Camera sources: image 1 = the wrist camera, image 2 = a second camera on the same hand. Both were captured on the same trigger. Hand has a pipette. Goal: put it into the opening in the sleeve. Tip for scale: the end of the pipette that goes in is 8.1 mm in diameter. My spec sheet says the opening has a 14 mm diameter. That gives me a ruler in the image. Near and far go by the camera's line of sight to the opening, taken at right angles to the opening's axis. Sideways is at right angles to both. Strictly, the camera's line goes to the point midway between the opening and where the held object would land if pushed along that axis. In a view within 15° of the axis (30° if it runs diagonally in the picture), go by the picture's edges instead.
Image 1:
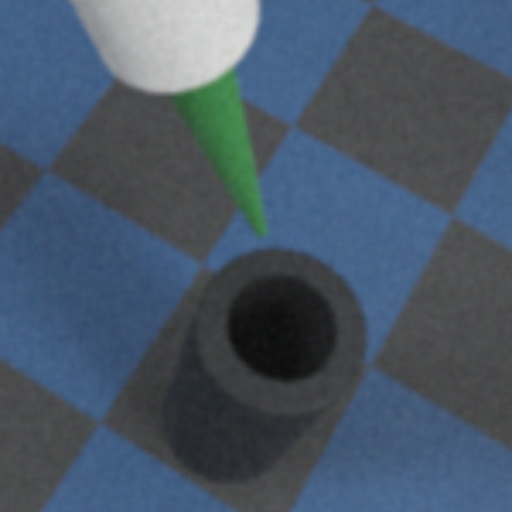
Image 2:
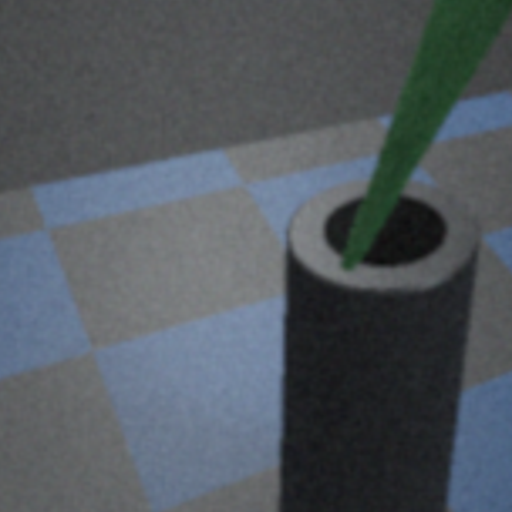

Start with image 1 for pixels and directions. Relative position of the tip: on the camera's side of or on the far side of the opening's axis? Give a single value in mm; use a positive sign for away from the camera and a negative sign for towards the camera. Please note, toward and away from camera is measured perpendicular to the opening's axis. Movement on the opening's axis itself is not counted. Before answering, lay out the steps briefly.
Image 1: tip at (261, 231), opening at (281, 327)
Image 2: tip at (347, 265), opening at (386, 228)
Let g be the gap along the axis, d the offset away from image 1's camera, and s the offset to the right in image 1
s ≈ -7.7 mm
In image 1 it looks 9.0 mm out along the axis: 0.35 g + 0.93 d + 0.08 s = 9.0
In image 2 it looks -3.8 mm out along the axis: 0.8 g - 0.31 d + 0.52 s = -3.8
Solving: g = 3.7 mm, d = 8.9 mm
Answer: 8.9
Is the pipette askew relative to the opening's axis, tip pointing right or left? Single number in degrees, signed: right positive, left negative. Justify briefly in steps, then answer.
Tip at (261, 231)
30 mm back along its center line: (215, 117)
If it were straight, that would be at (310, 115)
The difference has a component of 83.7 px left
At about 9.94 px/mm, that's 83.7 / 9.94 = 8.4 mm
Its upper end leans asin(8.4 / 30) = 16° that way, so its tip points right
Answer: 16
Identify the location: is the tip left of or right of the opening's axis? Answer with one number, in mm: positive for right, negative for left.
-7.7
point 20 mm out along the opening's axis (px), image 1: (316, 271)
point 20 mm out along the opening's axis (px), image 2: (397, 78)
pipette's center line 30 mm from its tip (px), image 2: (450, 51)
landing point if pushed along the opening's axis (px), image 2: (346, 293)
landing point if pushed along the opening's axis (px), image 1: (256, 242)
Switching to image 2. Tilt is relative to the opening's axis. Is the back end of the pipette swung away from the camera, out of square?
No
